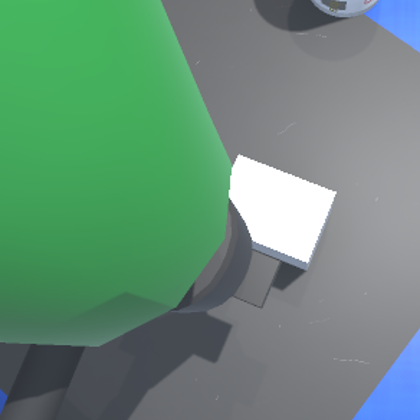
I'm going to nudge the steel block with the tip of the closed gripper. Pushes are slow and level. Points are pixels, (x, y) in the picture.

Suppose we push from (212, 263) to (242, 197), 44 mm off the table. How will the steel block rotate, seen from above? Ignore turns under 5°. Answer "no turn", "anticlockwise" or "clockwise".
clockwise
